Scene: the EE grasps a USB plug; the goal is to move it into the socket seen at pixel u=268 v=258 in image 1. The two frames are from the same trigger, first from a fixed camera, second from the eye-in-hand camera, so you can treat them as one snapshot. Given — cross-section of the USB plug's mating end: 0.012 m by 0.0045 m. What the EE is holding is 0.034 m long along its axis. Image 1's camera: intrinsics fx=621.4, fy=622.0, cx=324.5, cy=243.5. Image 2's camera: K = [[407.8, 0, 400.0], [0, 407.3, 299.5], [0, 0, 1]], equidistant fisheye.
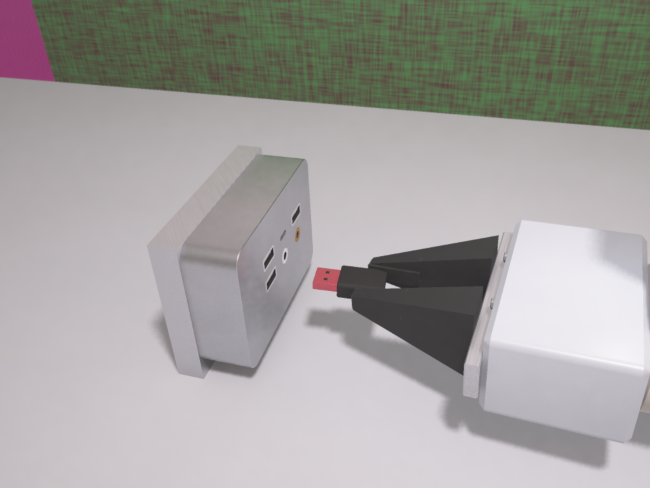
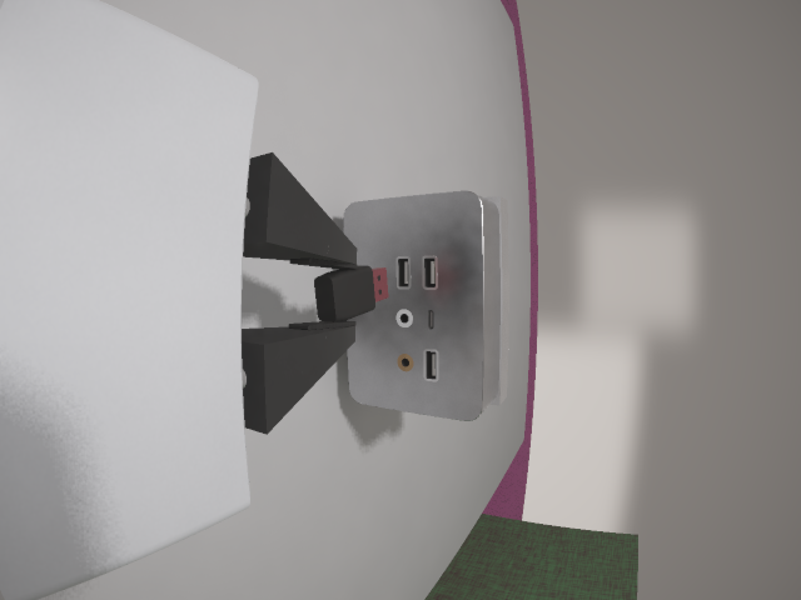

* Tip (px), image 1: [315, 277]
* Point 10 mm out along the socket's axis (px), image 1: [288, 261]
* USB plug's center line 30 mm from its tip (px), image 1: [376, 285]
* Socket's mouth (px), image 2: [429, 272]
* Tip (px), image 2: [383, 282]
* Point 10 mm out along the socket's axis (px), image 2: [419, 273]
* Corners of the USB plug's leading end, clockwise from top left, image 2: [376, 267], [386, 267], [389, 297], [379, 297]
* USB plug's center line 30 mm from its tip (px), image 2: [333, 297]
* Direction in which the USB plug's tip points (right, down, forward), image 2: [0.52, -0.20, 0.83]
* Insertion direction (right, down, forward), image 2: [0.48, -0.09, 0.87]
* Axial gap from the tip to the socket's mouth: 21.8 mm
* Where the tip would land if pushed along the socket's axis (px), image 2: [408, 279]
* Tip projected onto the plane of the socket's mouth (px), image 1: [273, 271]
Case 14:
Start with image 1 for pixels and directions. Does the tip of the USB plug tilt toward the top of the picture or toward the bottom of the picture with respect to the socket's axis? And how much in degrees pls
Down, 1 degree
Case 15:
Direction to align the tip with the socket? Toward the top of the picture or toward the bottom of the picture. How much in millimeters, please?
Up, 6.1 mm
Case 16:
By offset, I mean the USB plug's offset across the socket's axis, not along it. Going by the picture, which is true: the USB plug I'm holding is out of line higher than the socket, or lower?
lower
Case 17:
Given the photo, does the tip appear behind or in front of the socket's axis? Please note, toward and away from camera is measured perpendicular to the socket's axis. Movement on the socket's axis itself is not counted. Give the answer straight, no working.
Behind
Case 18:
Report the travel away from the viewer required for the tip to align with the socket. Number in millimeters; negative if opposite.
-8.9
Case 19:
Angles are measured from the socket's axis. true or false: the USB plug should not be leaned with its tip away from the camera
false
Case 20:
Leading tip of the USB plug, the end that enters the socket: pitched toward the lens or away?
Toward the lens
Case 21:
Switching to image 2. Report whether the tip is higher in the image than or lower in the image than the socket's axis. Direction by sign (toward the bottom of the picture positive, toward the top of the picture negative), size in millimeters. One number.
2.3
